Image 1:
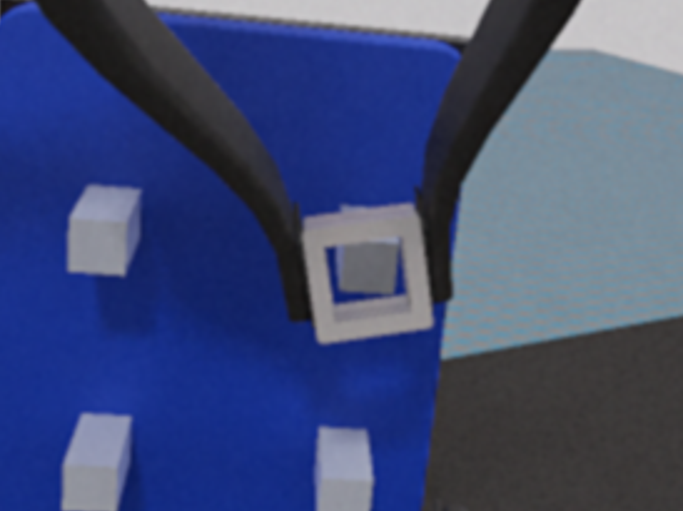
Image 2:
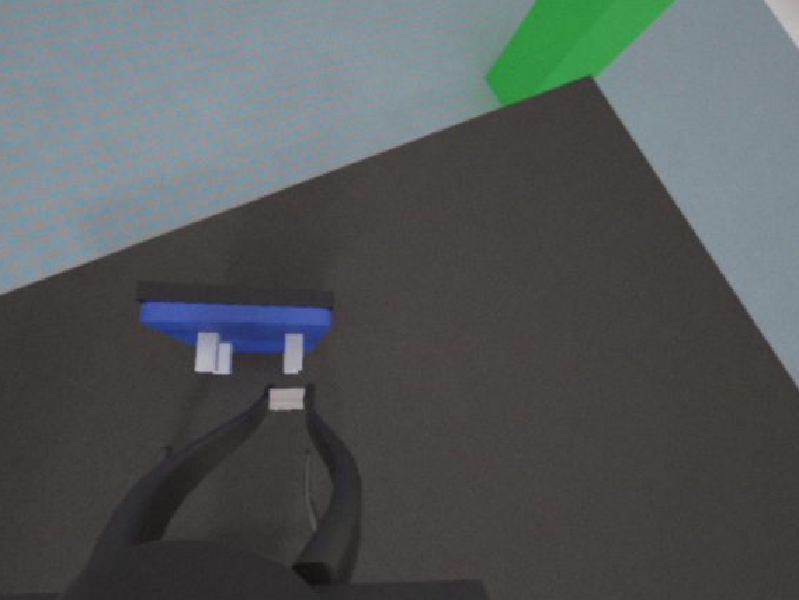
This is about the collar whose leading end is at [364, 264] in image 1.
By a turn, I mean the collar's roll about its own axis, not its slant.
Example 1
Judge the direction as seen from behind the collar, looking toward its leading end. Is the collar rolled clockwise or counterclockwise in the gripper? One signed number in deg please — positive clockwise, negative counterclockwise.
0
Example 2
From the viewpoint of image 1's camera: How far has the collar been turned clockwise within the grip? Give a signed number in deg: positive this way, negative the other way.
0
